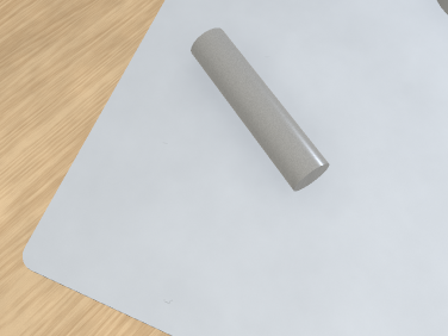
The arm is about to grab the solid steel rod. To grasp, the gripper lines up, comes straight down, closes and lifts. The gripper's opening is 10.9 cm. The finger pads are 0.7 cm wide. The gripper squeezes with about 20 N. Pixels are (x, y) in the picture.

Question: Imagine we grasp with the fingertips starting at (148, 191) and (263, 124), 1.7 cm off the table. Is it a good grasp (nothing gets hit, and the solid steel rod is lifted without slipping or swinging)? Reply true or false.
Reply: false
